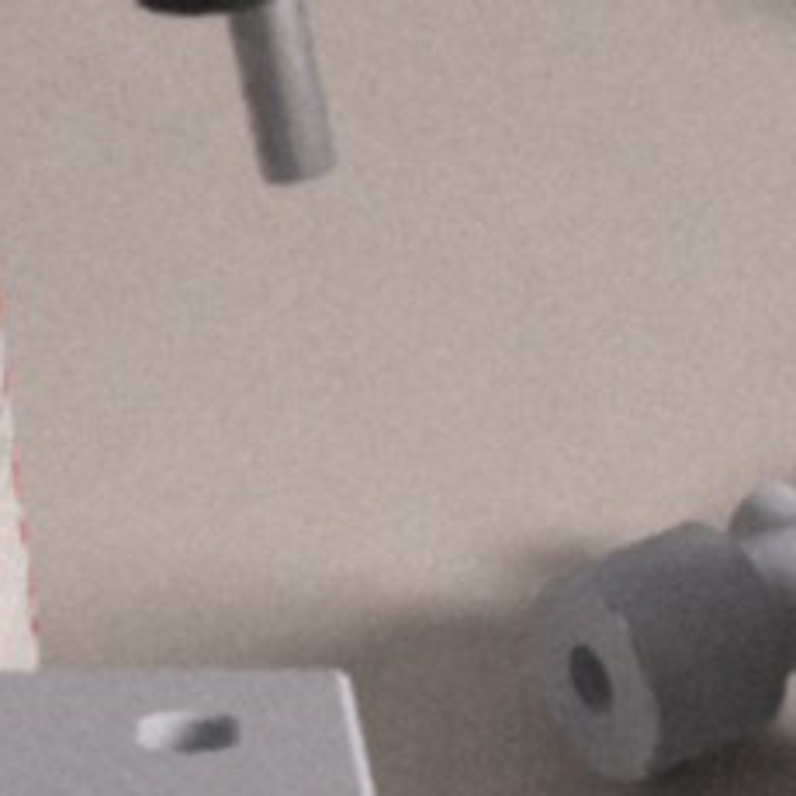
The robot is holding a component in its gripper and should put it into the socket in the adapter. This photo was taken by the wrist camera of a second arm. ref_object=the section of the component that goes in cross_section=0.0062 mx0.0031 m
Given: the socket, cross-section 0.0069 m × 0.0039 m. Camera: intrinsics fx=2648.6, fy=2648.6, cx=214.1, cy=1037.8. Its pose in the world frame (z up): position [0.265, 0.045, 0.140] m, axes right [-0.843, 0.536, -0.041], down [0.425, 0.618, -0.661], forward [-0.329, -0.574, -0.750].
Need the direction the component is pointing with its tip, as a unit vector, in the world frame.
[-0.03, 0.31, -0.95]
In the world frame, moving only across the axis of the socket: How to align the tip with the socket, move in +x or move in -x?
+x
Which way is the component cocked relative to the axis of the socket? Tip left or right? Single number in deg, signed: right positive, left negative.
+13
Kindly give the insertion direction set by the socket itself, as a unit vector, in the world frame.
[0.29, 0.38, -0.88]
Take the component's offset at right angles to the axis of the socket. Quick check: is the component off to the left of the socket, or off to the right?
It's off to the right.
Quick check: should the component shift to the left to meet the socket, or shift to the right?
It should shift to the left.
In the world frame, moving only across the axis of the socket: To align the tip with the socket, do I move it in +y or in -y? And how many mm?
2.1 mm -y
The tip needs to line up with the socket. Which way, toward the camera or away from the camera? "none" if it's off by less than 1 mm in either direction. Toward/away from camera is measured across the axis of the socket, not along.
none
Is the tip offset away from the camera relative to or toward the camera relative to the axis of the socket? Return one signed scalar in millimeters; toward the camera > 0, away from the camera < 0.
-0.5
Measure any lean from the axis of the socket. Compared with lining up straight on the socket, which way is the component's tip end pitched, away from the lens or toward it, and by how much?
Away from the lens, 14°
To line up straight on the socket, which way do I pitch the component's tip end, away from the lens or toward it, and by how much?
Toward the lens, 14°
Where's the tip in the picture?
(298, 161)
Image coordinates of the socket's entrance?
(188, 731)
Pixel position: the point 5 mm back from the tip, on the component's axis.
(271, 37)
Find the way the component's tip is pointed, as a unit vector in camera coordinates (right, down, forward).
[0.23, 0.81, 0.54]
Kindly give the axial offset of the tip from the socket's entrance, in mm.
23.6
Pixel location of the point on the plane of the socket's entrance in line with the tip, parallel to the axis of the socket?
(292, 729)
